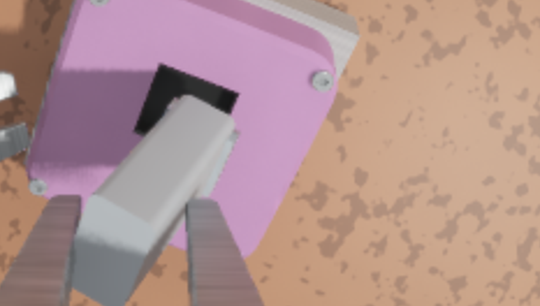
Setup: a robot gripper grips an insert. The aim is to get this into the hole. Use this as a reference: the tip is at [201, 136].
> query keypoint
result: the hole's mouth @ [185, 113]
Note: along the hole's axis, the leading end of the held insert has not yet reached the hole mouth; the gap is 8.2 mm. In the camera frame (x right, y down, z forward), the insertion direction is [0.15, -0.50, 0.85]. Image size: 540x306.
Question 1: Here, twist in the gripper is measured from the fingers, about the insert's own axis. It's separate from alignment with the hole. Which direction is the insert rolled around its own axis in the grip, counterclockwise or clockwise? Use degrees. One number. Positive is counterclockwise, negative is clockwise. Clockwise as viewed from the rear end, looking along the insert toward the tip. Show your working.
Across its tip, its midline runs from [177, 123] to [224, 148]
Square in the fingers, that would run from [176, 130] to [226, 142]
So it's rolled about 18° clockwise
Answer: -18

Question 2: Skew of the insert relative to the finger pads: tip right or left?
Right

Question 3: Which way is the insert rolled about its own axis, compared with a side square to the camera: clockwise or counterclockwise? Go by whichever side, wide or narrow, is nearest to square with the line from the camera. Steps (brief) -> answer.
Across its tip, its midline runs from [177, 123] to [224, 148]
Square to the camera, that would run from [180, 119] to [222, 152]
So it's rolled about 12° counterclockwise
Answer: Counterclockwise

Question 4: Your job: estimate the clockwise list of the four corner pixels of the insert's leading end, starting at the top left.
[186, 102], [234, 128], [215, 168], [169, 143]

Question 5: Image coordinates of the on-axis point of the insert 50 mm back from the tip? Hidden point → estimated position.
[113, 246]

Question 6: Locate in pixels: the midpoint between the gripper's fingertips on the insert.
[133, 203]

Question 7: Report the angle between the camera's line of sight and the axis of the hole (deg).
28°

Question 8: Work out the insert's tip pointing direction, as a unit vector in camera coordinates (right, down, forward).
[0.40, -0.46, 0.79]

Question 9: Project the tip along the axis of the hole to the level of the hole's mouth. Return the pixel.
[204, 121]
